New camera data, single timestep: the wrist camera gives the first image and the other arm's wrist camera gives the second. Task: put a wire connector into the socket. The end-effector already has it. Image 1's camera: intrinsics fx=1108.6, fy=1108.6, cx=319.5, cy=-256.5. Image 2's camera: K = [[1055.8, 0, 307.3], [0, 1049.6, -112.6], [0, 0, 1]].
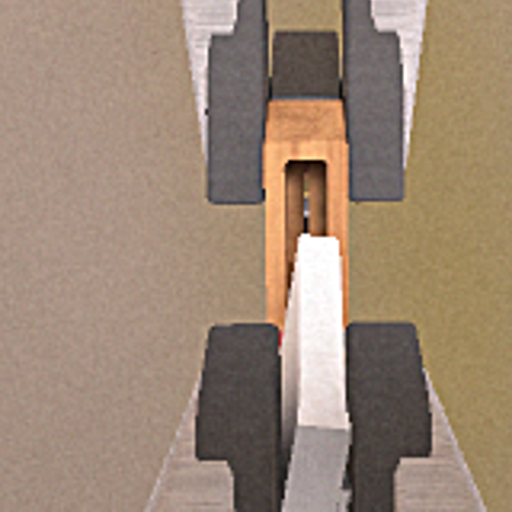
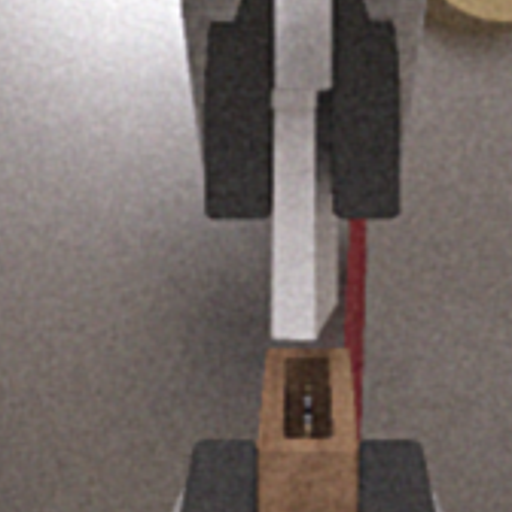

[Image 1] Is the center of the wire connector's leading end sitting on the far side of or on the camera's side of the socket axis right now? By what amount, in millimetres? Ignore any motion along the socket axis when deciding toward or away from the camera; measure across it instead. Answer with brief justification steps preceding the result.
Image 1: leading end at (307, 304), socket at (306, 237)
Image 2: leading end at (307, 320), socket at (307, 394)
Let g be the gap along the axis, d the offset away from image 1's camera, and s the offset to the right in image 1
s ≈ 0.1 mm
In image 1 it looks 7.7 mm out along the axis: 0.51 g + 0.86 d = 7.7
In image 2 it looks 8.3 mm out along the axis: 0.91 g + 0.42 d = 8.3
Solving: g = 6.9 mm, d = 4.9 mm
Final answer: 4.9 mm to the far side
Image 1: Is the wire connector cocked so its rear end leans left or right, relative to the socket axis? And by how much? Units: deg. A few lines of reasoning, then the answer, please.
Leading end at (307, 304)
20 mm back along its center line: (308, 441)
If it were straight, that would be at (308, 418)
The difference has a component of 0.0 px right
At about 9.25 px/mm, that's 0.0 / 9.25 = 0.0 mm
Its rear end leans asin(0.0 / 20) = 0° that way
Final answer: 0°
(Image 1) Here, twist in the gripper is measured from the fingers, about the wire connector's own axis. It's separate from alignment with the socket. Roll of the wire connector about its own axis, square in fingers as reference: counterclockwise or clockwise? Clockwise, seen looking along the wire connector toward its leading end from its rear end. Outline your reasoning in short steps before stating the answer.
Across its leading end, its midline runs from (288, 301) to (327, 306)
Square in the fingers, that would run from (287, 304) to (327, 303)
So it's rolled about 9° clockwise
Final answer: clockwise
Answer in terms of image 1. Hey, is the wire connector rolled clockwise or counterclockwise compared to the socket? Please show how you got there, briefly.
Across its leading end, its midline runs from (288, 301) to (327, 306)
Matched to the socket, that would run from (287, 304) to (327, 303)
So it's rolled about 9° clockwise
Final answer: clockwise
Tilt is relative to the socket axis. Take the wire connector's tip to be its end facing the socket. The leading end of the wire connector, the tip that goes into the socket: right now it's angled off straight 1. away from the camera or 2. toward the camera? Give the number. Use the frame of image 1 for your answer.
2
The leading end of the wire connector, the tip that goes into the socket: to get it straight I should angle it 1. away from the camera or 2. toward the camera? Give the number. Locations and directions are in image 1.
1
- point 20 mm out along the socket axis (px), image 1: (306, 334)
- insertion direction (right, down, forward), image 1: [-0.01, -0.11, 0.99]
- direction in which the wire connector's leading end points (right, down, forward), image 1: [-0.01, -0.26, 0.97]
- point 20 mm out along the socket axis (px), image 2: (307, 226)
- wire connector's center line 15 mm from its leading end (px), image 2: (307, 196)
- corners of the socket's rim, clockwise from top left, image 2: (285, 356), (329, 356), (334, 439), (281, 439)
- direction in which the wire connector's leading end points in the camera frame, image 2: [0.00, 0.99, -0.17]
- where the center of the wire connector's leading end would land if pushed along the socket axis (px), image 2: (307, 376)
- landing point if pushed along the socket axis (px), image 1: (307, 271)
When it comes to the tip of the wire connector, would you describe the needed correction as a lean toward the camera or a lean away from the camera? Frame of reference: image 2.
Away
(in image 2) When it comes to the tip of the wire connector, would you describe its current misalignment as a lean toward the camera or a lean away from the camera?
Toward
